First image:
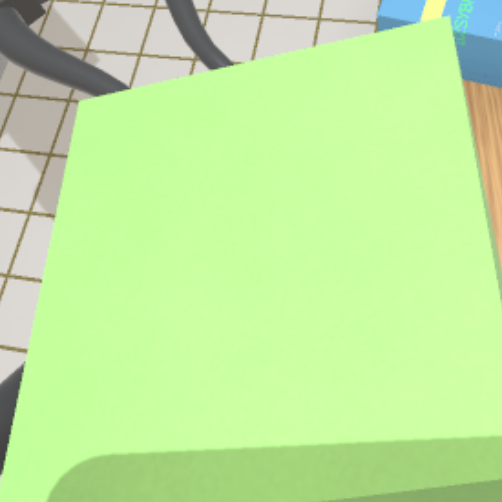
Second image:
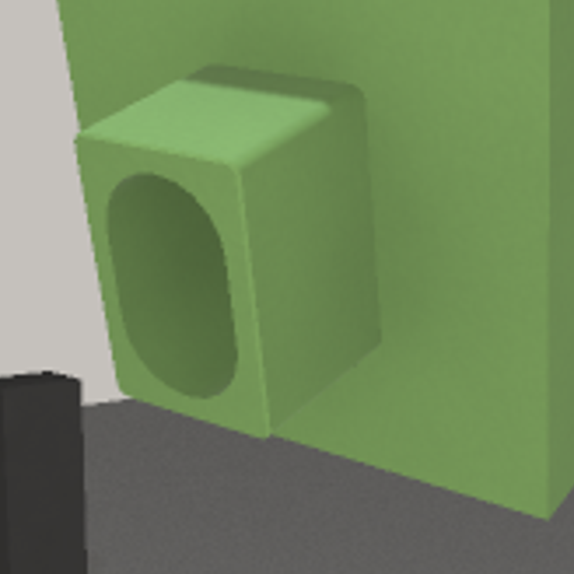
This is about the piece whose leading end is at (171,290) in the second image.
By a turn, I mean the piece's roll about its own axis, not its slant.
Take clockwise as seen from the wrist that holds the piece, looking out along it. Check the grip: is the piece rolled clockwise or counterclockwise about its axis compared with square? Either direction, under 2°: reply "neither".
counterclockwise
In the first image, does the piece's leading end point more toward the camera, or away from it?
away
